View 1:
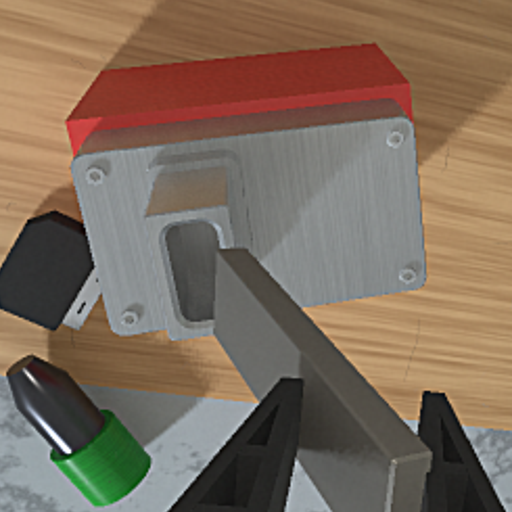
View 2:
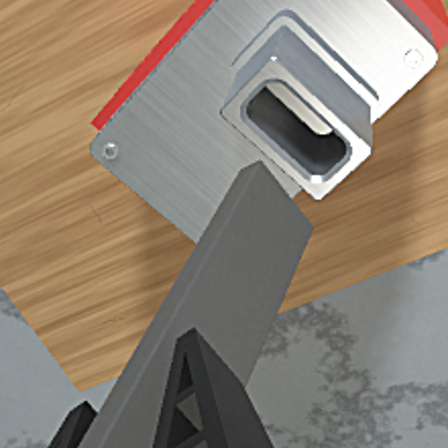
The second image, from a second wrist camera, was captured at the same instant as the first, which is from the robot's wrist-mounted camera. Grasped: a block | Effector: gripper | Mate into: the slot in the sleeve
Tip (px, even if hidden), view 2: (277,198)
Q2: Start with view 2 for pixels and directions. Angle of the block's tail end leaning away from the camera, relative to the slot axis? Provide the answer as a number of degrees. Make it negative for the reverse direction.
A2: 14
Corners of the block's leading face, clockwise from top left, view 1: (218,250), (243,248), (239,330), (215,332)
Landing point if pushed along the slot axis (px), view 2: (284,164)
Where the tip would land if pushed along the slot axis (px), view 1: (230,256)
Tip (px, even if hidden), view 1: (229,291)
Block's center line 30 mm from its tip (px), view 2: (229,295)
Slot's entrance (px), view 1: (198,275)
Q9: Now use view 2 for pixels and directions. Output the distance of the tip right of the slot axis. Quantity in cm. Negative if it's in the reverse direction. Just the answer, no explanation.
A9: -0.1
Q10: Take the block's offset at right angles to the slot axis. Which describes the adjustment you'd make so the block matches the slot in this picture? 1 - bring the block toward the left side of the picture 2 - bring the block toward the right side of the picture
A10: 2
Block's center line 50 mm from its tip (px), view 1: (322,410)
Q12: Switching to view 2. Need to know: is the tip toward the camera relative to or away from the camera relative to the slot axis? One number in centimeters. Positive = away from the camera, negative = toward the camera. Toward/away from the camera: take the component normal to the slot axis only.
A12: 0.8
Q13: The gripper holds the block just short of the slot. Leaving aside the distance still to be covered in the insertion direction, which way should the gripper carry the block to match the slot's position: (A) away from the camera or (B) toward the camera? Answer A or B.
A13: B
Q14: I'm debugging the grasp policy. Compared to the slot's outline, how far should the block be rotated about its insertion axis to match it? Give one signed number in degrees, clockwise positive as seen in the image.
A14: -12°
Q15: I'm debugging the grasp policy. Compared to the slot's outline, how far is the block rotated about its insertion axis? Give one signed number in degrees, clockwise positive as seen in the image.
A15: 12°
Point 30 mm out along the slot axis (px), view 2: (285,188)
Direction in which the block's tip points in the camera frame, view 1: [-0.51, -0.33, 0.79]
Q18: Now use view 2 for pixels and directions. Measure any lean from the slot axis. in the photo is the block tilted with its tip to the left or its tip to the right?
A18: right
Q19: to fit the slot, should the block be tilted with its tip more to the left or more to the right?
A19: left
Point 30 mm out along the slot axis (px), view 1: (192,339)
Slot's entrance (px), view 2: (296,132)
